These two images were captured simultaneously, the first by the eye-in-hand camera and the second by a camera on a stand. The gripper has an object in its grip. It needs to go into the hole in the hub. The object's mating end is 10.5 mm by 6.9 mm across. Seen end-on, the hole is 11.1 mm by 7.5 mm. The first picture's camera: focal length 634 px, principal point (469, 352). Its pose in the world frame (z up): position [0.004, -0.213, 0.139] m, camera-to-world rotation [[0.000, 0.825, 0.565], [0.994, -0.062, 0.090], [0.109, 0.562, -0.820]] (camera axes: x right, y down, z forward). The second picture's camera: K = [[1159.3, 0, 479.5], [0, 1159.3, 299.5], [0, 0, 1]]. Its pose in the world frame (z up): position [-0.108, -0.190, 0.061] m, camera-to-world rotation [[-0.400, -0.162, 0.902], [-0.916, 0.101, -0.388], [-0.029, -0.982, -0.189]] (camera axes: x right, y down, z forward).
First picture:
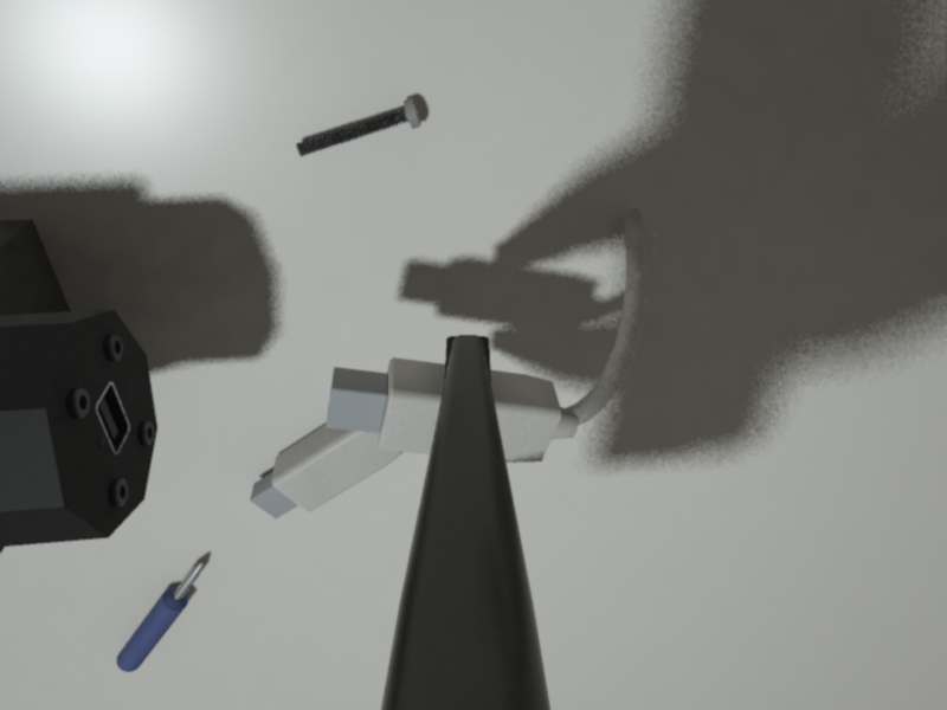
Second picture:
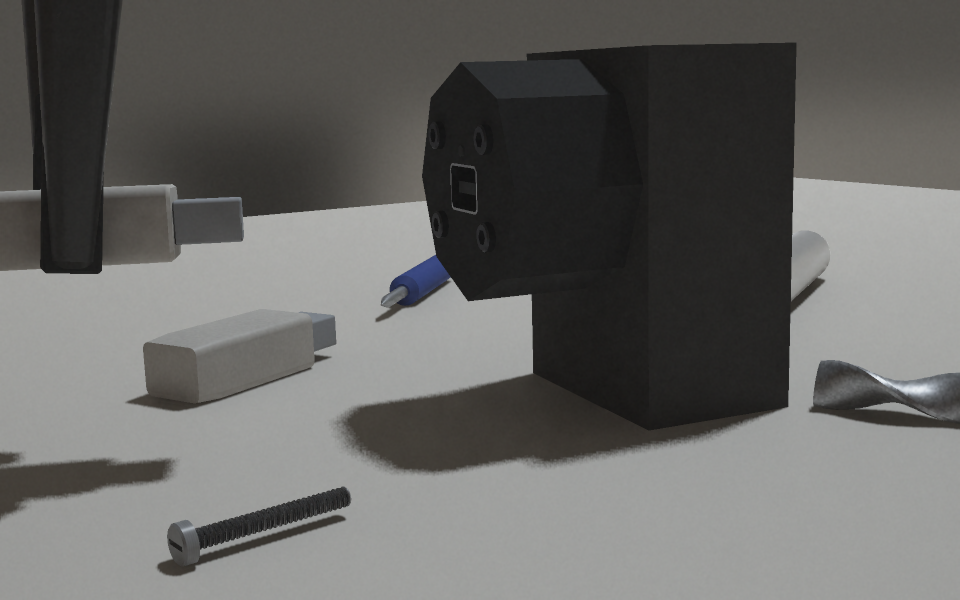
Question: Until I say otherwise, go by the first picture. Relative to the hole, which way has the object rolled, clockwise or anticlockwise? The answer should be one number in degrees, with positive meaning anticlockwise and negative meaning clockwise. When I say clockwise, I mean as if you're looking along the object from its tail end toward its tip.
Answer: 3.7

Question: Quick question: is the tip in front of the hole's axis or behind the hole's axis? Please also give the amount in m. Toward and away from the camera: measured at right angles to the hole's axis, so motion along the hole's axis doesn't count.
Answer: 0.0022 m behind

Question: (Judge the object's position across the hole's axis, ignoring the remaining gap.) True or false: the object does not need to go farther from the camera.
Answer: True

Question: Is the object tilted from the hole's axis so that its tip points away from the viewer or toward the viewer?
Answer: toward

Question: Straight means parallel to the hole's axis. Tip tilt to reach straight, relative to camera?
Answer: 8.1° away from the camera.

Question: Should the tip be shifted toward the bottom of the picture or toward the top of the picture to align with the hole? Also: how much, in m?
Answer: 0.0012 m down

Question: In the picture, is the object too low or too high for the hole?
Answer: It's too high in the picture.
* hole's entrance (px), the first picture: (113, 418)
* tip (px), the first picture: (329, 397)
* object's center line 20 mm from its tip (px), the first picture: (430, 408)
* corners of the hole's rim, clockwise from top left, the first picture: (111, 382), (129, 427), (115, 454), (95, 408)
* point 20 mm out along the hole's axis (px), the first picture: (224, 410)
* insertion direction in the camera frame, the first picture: [-0.99, 0.06, -0.09]
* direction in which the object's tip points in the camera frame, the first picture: [-0.97, -0.13, -0.22]
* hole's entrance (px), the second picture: (463, 188)
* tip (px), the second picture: (242, 218)
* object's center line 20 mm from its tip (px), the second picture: (115, 224)
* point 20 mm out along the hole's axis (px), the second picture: (355, 195)
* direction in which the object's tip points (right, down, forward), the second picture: [0.98, -0.06, 0.17]
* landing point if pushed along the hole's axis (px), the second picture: (463, 202)
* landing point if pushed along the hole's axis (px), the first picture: (118, 411)

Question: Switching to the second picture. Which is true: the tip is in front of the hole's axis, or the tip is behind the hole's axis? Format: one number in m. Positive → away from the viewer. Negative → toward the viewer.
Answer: 0.0007

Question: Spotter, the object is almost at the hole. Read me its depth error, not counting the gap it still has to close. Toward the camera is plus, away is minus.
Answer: -0.7 mm
